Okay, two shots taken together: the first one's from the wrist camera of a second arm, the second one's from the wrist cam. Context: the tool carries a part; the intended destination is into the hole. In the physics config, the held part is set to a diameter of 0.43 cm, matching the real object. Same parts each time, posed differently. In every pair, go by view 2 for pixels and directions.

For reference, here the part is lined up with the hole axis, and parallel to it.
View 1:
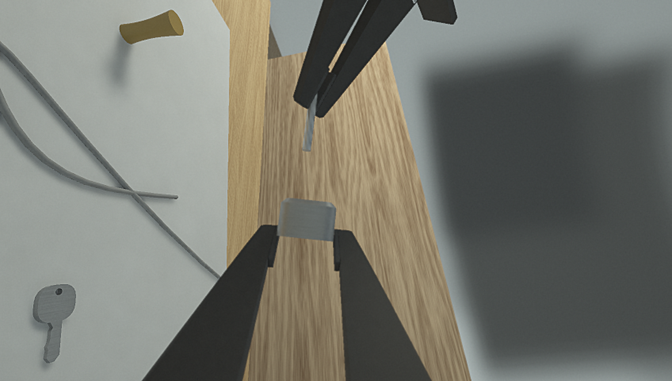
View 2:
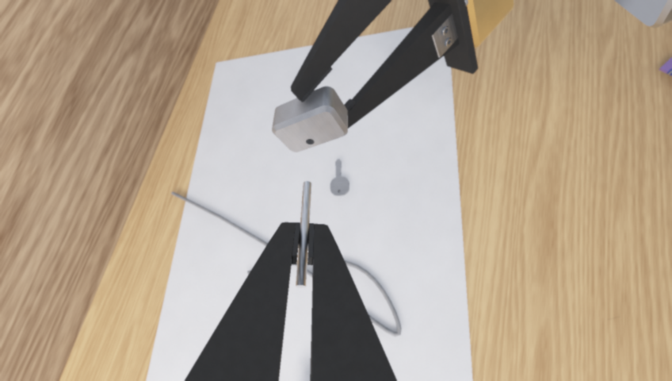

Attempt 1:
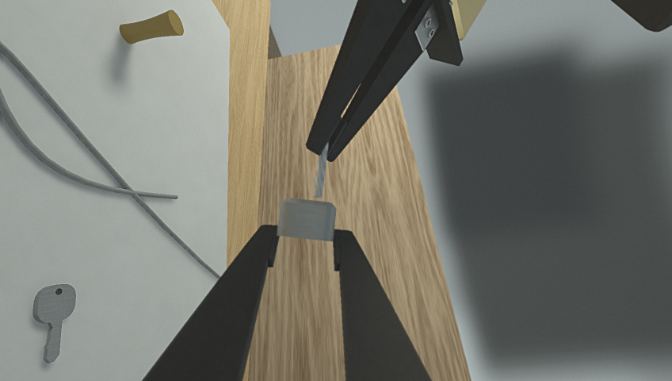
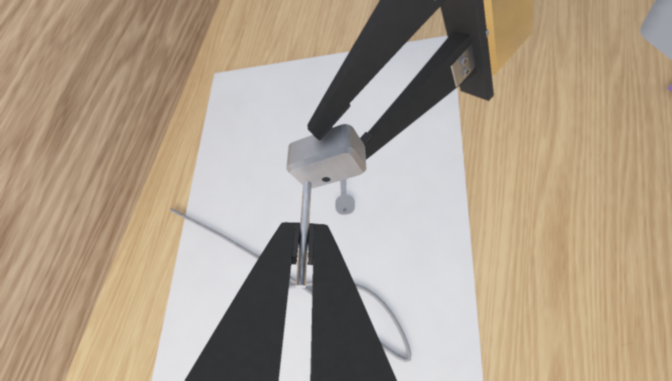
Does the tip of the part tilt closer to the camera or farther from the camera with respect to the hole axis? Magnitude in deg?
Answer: 0.1° farther

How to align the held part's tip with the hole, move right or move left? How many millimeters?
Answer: 9 mm right

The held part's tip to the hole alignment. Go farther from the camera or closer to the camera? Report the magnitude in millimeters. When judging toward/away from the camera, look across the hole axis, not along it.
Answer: 4 mm farther

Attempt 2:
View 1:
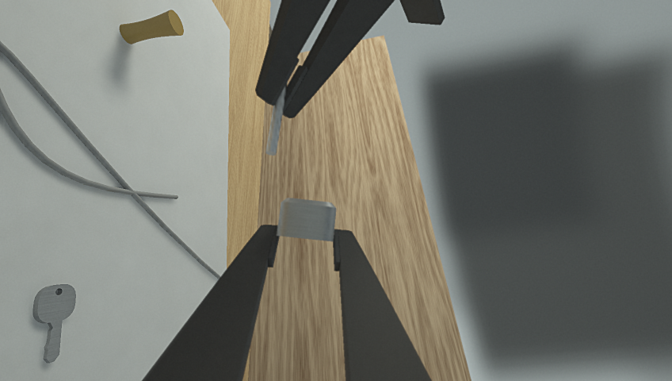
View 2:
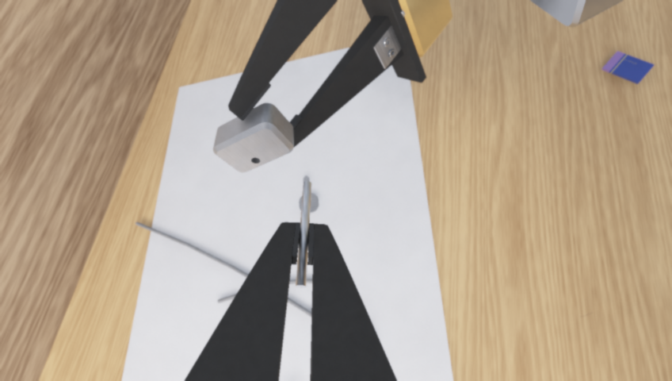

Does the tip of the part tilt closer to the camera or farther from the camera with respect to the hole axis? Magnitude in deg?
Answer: 3.9° closer

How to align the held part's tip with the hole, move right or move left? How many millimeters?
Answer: 26 mm left

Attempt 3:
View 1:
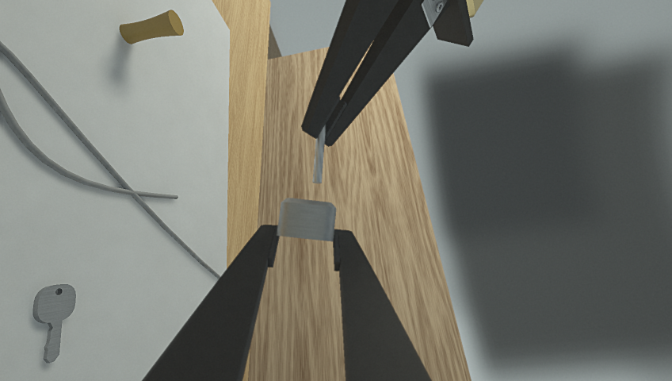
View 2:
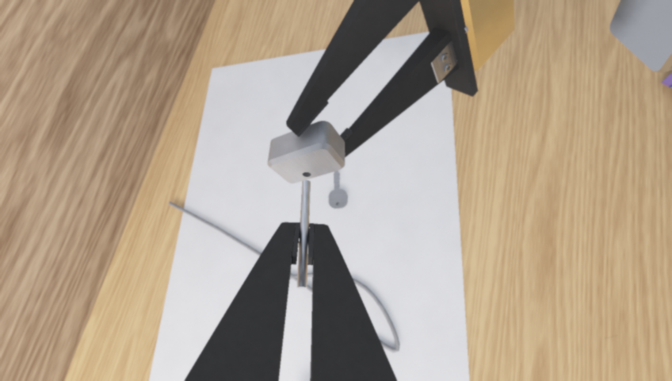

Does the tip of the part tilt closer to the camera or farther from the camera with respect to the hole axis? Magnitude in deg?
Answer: 2.3° closer

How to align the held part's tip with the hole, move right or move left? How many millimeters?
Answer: 0 mm

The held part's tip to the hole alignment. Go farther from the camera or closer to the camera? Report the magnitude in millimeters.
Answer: 9 mm farther
